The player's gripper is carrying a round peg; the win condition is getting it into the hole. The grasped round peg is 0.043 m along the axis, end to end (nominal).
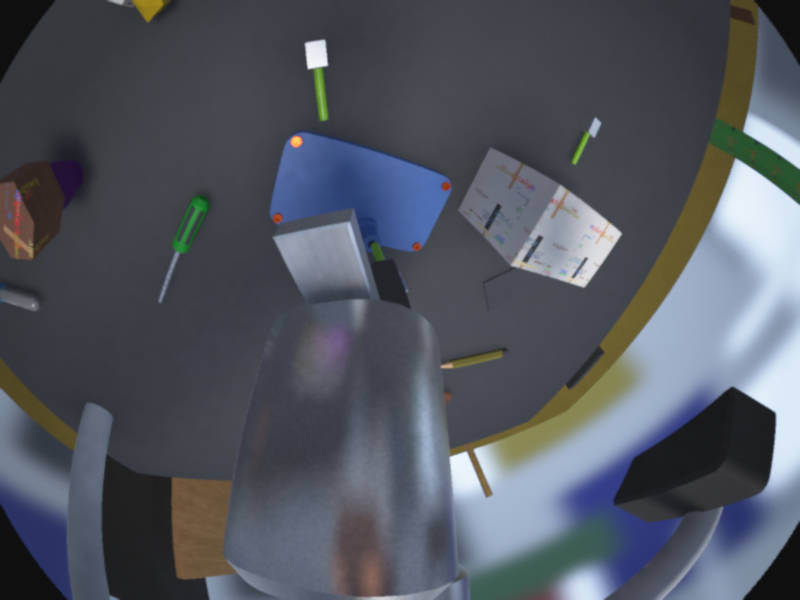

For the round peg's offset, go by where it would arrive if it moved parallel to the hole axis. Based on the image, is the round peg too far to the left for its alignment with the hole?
No
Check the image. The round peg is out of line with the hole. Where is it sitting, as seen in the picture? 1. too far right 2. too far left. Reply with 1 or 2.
1
